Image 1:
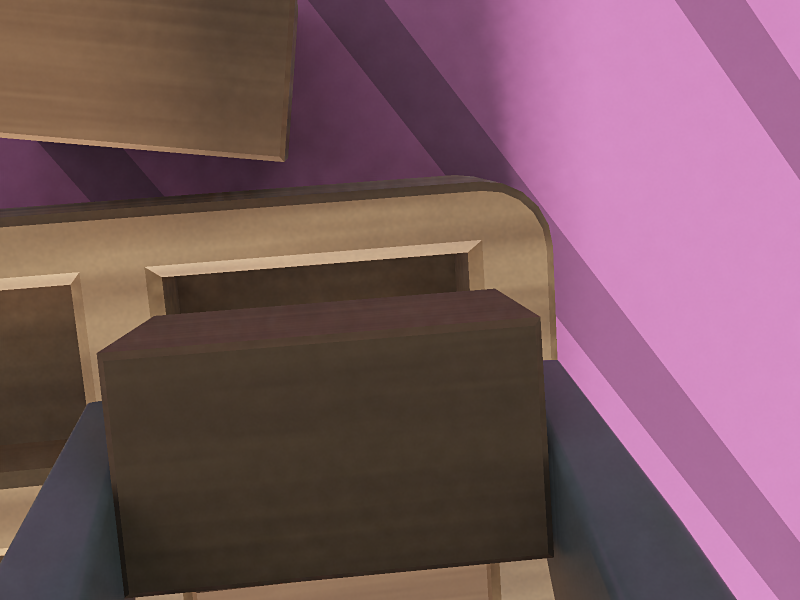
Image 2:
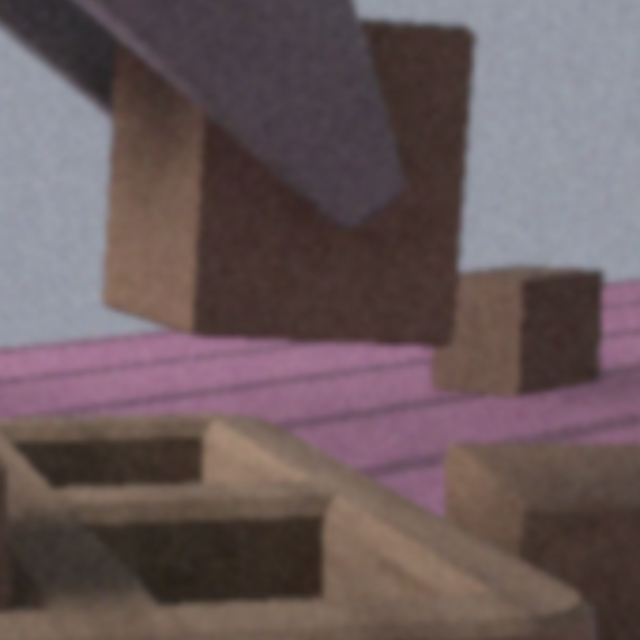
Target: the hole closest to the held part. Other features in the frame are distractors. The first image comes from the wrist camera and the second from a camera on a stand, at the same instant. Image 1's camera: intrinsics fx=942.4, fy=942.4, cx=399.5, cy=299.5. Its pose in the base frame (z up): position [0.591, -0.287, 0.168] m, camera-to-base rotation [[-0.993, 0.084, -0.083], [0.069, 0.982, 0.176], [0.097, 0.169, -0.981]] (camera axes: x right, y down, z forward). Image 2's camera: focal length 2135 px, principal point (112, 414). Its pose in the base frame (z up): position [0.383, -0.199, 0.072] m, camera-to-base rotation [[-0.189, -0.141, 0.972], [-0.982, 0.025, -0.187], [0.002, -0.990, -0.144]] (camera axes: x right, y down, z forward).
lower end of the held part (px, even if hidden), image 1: (334, 396)
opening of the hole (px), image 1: (324, 356)
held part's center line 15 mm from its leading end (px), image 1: (333, 424)
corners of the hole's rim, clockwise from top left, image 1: (159, 279), (469, 253), (479, 430), (180, 459)
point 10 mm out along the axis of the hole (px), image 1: (325, 373)
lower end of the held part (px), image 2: (262, 327)
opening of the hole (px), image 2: (258, 543)
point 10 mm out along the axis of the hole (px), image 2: (259, 447)
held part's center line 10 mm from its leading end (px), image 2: (268, 227)
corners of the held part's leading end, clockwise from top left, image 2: (109, 309), (315, 318), (443, 348), (196, 337)
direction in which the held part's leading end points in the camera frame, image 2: [-0.05, 0.99, 0.10]
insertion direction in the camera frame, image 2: [0.00, 0.99, 0.14]
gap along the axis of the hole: 22 mm
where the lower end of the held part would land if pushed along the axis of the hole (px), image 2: (259, 544)
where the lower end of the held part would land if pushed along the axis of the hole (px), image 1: (330, 357)
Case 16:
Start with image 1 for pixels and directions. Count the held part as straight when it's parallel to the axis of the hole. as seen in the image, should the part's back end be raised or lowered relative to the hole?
it should be lowered.
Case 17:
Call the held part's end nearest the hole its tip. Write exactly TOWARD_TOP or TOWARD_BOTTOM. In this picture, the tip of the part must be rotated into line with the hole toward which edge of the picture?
TOWARD_TOP
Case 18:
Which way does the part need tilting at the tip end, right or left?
Left
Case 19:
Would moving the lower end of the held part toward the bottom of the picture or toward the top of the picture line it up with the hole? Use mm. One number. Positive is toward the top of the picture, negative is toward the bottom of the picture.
0
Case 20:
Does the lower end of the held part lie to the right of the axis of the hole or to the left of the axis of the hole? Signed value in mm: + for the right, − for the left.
1
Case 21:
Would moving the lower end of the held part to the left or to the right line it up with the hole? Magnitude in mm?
1 mm left
